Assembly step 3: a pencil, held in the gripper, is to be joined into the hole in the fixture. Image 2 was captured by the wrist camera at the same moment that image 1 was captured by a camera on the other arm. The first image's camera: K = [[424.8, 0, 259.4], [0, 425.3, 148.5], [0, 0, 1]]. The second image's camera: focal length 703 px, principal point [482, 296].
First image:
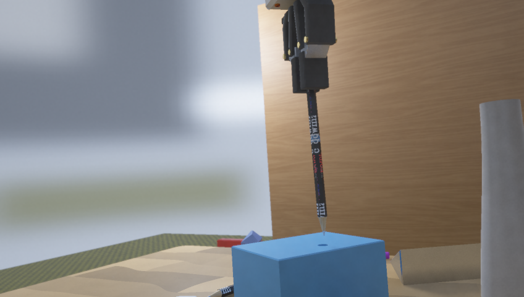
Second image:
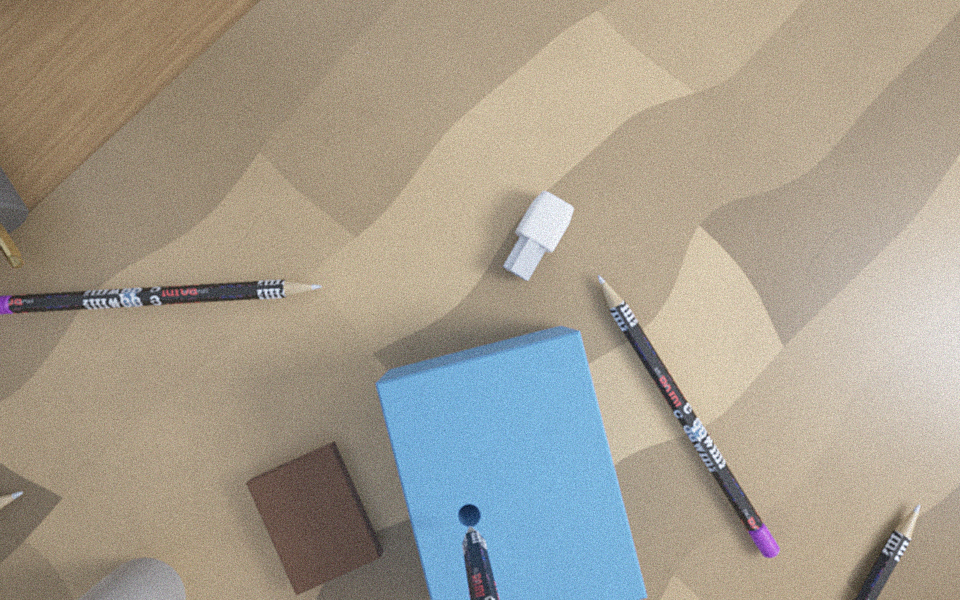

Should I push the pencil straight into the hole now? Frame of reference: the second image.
No. Tilt the pencil's back end 3° to the left, pivoting on its leading end. Move the pencil 1.7 mm nearer to the camera. Then guide it straight in.
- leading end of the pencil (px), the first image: [324, 235]
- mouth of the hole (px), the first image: [323, 245]
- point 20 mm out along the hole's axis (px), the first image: [321, 219]
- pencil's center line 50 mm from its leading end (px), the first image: [318, 171]
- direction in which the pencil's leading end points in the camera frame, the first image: [0.08, 0.99, -0.10]
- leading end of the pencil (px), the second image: [470, 526]
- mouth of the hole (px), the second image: [469, 515]
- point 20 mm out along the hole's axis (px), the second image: [469, 534]
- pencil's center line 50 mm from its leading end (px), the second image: [481, 586]
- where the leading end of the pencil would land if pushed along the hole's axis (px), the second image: [469, 520]
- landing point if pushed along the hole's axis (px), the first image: [324, 244]
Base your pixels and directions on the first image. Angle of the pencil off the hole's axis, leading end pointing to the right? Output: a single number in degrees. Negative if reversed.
1
